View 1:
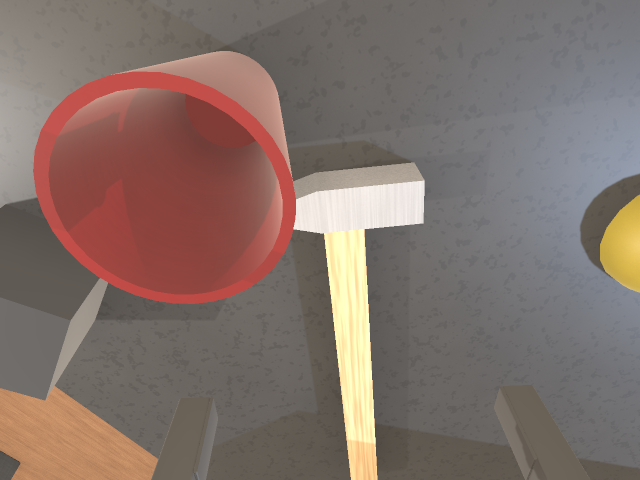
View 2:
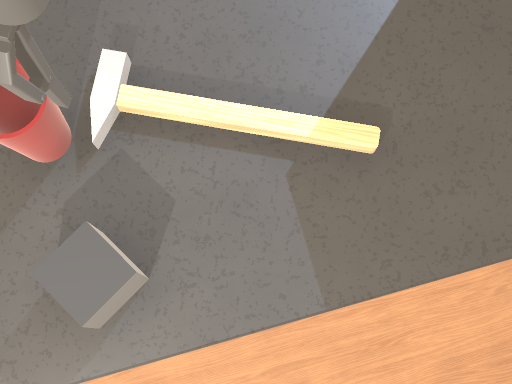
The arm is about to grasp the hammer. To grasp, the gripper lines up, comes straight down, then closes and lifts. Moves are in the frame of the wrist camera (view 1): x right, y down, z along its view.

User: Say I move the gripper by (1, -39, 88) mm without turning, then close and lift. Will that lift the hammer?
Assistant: No
